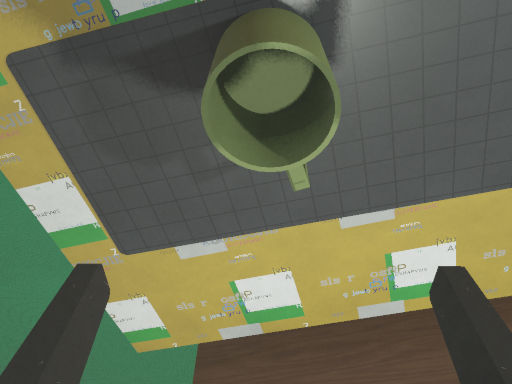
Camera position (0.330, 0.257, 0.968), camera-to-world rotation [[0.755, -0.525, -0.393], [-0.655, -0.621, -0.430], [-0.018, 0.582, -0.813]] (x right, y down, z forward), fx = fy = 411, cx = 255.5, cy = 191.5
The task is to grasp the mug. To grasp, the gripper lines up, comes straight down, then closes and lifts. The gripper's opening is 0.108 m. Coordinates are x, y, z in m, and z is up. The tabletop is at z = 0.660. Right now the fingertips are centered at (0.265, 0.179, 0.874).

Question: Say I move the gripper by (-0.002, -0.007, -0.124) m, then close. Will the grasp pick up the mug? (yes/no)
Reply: no

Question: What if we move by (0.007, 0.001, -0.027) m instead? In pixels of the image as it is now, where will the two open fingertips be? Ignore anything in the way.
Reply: (139, 213) and (426, 215)

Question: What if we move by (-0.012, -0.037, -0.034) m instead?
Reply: (180, 275) and (421, 277)

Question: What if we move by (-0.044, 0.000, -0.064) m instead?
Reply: (93, 219) and (309, 220)

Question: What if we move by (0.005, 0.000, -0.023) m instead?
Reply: (134, 223) and (425, 225)

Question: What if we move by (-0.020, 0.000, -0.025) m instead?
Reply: (95, 252) and (366, 254)

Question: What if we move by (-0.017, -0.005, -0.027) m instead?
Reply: (112, 252) and (378, 254)
